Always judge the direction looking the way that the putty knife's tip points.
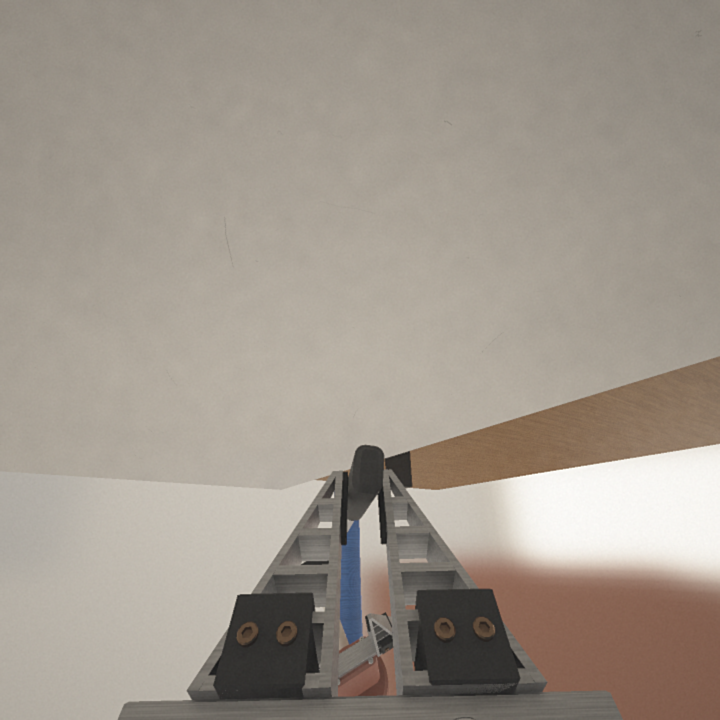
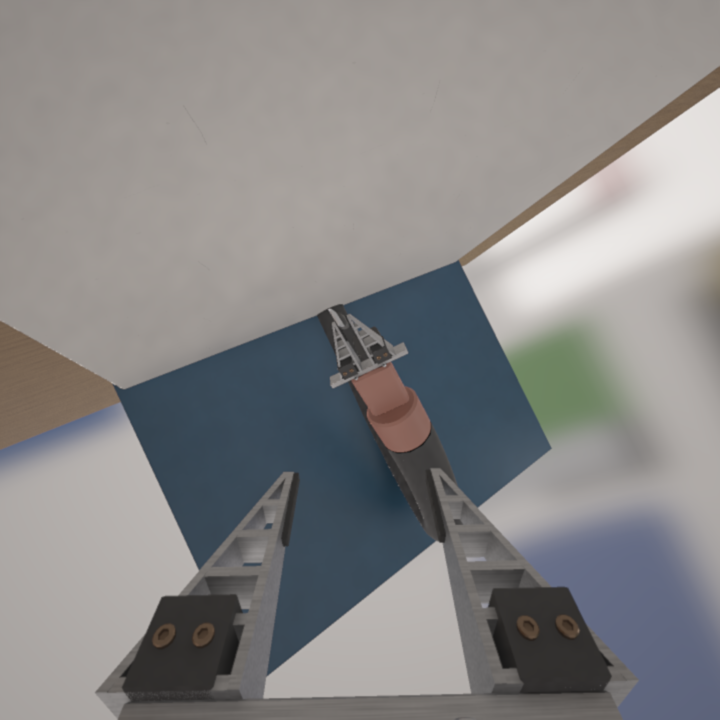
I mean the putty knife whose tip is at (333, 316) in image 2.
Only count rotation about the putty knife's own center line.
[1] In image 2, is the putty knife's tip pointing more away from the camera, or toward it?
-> toward

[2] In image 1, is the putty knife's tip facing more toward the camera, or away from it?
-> away

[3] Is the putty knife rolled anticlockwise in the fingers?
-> no

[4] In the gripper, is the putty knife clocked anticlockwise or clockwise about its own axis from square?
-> clockwise
